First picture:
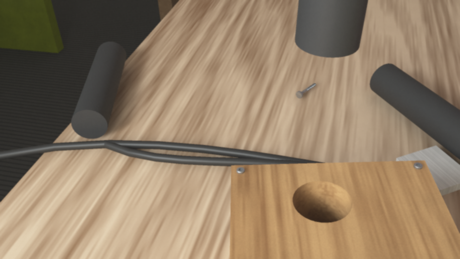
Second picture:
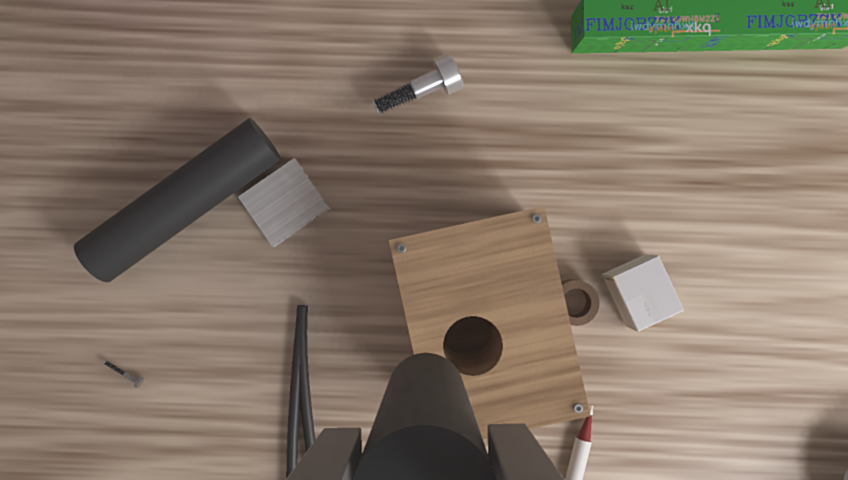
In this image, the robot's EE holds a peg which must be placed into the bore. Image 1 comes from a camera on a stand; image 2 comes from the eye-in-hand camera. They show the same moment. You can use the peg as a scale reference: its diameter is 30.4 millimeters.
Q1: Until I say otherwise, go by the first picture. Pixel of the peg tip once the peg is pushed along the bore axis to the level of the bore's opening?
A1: x=316, y=170
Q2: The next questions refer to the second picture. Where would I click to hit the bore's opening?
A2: x=472, y=345
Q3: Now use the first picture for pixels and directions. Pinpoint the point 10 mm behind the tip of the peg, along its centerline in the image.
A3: x=329, y=22
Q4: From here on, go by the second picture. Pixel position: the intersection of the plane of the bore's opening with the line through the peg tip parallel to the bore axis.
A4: x=426, y=355
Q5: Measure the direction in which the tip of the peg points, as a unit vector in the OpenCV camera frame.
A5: [0.01, 0.06, 1.00]
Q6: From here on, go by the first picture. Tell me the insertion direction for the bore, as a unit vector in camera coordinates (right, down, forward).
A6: [0.05, 0.81, 0.59]
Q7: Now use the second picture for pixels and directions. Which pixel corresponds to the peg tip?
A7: x=426, y=391
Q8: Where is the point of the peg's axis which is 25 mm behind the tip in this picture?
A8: x=425, y=403
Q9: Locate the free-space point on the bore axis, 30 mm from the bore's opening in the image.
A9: x=477, y=356
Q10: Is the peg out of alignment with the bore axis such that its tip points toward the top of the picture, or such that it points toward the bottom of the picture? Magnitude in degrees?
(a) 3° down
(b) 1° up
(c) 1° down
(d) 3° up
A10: a
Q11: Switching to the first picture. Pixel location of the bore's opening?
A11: x=322, y=200
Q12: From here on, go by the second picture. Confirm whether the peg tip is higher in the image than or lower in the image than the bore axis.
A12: lower
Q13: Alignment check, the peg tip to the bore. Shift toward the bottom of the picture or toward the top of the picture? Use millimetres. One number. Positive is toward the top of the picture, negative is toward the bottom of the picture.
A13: 4.8
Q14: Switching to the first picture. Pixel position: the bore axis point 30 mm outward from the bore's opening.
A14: x=326, y=157
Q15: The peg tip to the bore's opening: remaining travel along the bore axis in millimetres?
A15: 80.3 mm
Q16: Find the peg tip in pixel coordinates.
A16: x=326, y=42
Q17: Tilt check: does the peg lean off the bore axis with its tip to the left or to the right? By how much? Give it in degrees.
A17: 3° left
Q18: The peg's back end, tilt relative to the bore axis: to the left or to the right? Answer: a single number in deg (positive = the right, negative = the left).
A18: 3
